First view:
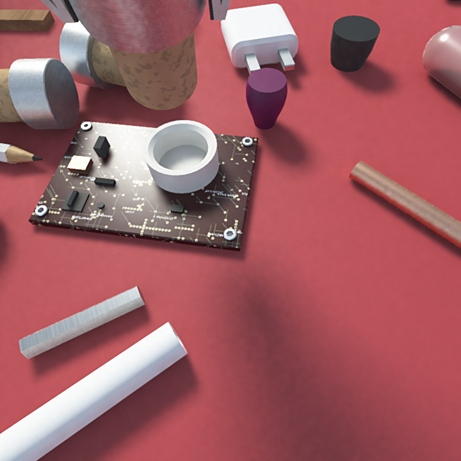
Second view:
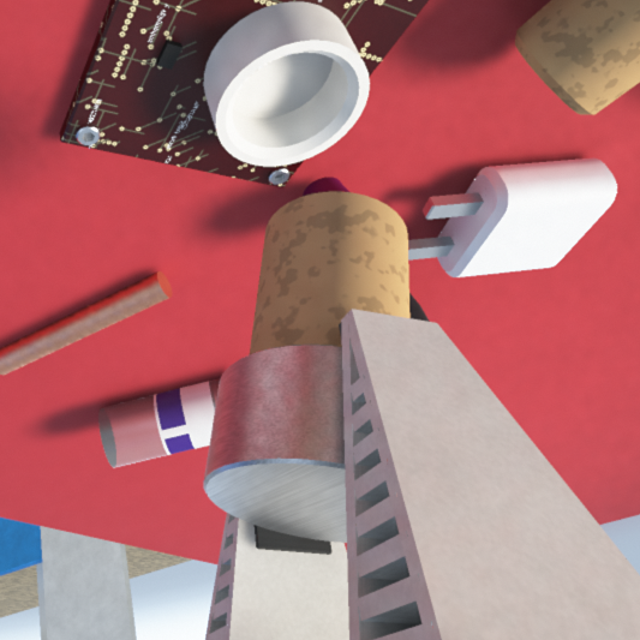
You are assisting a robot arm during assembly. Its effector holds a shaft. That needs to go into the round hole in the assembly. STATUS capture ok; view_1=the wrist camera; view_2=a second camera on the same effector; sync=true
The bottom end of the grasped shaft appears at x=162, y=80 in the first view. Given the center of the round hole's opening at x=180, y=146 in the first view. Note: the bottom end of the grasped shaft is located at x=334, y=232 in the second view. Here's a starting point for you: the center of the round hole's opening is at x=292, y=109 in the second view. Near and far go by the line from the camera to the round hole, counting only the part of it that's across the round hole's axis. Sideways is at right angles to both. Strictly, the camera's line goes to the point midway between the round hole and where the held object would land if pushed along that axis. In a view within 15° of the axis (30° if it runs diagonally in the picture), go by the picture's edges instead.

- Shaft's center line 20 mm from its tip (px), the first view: x=152, y=42
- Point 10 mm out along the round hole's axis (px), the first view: x=176, y=130
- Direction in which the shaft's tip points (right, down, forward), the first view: [-0.06, 0.17, 0.98]
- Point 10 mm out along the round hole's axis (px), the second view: x=304, y=138
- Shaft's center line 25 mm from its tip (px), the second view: x=328, y=337
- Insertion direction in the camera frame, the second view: [-0.16, -0.82, 0.55]
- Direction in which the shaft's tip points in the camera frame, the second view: [0.19, -0.82, 0.55]
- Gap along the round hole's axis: 37.6 mm
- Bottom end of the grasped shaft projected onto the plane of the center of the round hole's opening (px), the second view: x=284, y=108
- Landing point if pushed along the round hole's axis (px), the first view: x=179, y=149
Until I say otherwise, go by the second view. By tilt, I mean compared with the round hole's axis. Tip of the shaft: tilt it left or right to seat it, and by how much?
Left by 18°
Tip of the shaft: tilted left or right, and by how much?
Right by 18°
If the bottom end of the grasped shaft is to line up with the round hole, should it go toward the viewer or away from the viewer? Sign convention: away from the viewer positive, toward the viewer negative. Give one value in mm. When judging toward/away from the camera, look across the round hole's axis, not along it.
1.2
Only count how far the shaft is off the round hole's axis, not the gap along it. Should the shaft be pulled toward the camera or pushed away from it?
pushed
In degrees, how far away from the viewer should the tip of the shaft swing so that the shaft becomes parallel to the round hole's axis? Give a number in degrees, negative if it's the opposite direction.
-9
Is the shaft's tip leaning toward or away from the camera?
It's leaning away from the camera.
